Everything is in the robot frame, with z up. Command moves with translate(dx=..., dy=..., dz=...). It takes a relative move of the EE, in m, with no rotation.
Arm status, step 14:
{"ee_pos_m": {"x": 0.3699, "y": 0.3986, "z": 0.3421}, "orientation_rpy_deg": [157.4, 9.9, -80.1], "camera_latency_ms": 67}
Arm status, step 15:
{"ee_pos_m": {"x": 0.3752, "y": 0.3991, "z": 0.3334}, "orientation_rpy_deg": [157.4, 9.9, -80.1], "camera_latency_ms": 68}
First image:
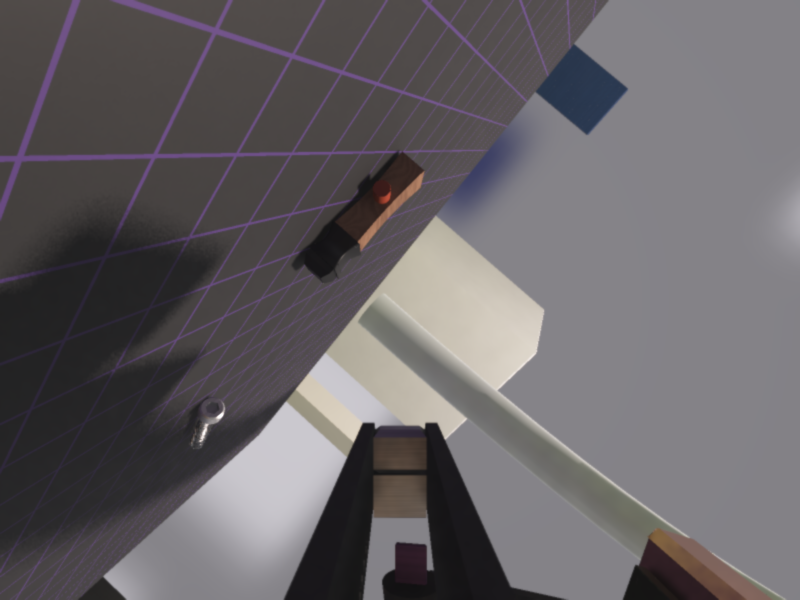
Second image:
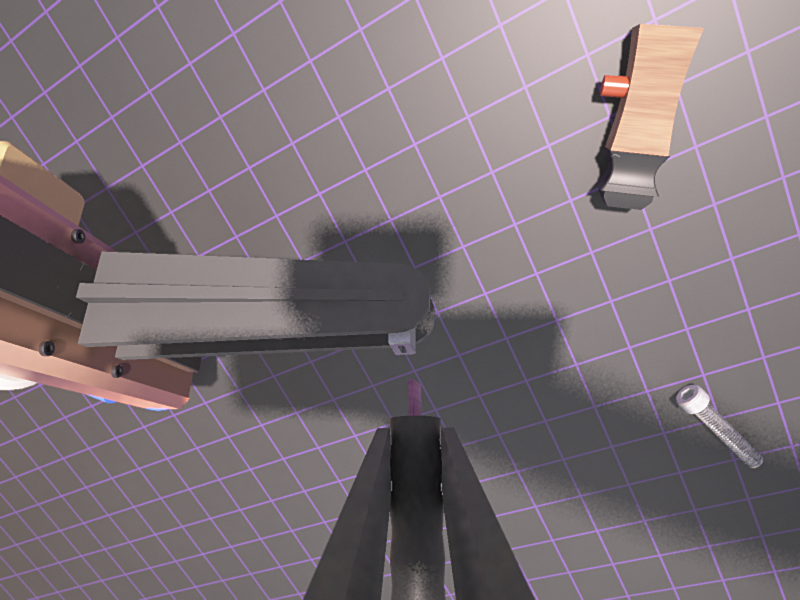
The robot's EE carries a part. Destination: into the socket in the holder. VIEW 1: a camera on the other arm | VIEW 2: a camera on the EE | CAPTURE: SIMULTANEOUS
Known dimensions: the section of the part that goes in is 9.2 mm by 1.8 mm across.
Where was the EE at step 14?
{"x": 0.3699, "y": 0.3986, "z": 0.3421}
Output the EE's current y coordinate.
0.3991
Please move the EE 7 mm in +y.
translate(dx=0.0000, dy=0.0070, dz=0.0000)
